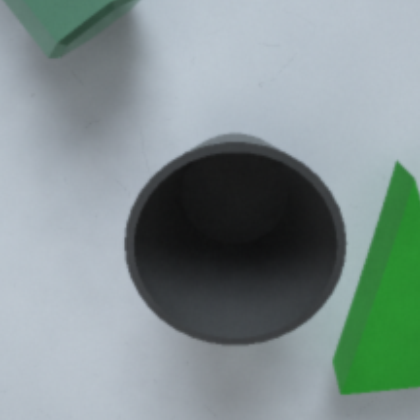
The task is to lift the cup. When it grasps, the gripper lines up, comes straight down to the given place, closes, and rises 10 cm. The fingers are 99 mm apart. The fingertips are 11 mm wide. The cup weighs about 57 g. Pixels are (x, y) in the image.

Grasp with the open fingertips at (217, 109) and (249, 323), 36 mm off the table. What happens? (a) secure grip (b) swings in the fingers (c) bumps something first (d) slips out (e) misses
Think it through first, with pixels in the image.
Way in: clear.
The fingers overlap it by 35 mm from their tips.
Width at the pads: 79 mm
Once gripped, the pads press on it head-on.
Weight: about 57 g
Center of mass: (235, 215), 4 mm horizontally from the middle of where it's gripped
The pads can hold that.
Answer: a
